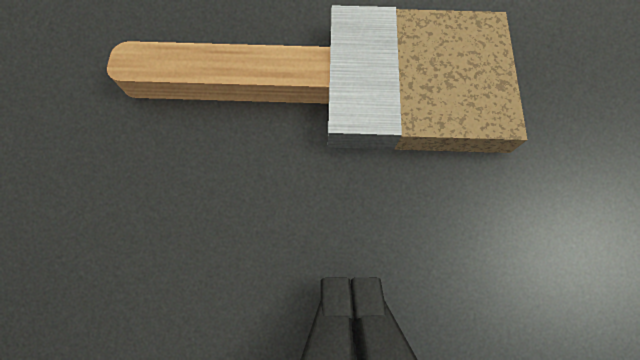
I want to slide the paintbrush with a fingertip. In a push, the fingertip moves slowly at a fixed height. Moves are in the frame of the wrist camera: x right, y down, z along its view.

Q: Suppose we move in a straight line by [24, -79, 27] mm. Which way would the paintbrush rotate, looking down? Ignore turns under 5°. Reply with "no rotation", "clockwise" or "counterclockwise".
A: counterclockwise

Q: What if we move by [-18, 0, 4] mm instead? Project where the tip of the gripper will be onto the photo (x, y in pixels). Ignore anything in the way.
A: [294, 287]
